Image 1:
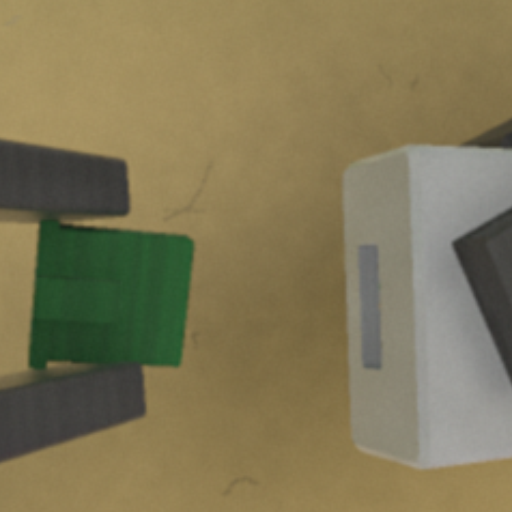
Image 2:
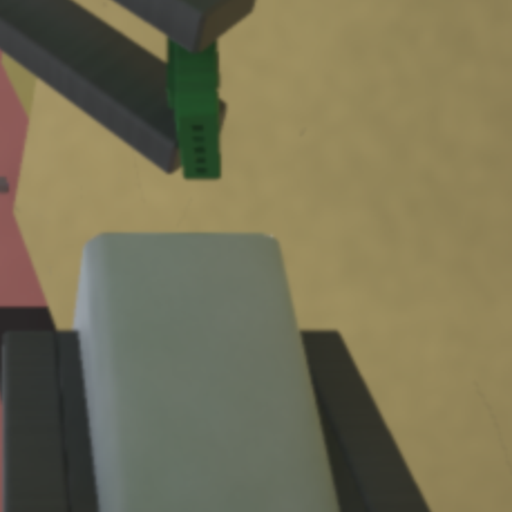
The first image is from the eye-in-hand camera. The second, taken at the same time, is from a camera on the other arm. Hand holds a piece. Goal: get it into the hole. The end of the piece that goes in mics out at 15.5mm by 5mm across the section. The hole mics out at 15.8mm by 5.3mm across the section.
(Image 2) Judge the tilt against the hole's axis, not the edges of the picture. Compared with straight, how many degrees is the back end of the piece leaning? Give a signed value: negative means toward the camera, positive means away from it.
-4°
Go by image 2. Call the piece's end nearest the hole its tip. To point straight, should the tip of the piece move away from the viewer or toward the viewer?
toward
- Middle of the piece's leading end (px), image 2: [199, 149]
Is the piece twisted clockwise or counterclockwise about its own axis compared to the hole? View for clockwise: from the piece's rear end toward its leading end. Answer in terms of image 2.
Clockwise
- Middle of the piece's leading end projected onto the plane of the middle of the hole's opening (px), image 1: [350, 294]
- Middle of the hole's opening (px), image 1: [369, 306]
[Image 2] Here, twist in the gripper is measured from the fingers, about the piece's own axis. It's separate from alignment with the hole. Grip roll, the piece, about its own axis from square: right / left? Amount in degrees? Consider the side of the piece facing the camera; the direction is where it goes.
Left, 12 degrees
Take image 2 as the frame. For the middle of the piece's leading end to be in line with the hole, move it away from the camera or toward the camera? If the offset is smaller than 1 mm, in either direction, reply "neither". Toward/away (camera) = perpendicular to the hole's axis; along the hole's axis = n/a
neither
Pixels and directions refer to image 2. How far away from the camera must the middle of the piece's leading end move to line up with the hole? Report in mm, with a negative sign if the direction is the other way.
0
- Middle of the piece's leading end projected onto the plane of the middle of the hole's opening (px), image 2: [227, 313]
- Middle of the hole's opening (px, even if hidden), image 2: [178, 320]
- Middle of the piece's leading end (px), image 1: [184, 300]
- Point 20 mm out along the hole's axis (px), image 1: [218, 313]
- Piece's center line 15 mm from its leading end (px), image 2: [197, 54]
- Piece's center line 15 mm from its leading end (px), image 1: [55, 292]
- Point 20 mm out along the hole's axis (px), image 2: [159, 173]
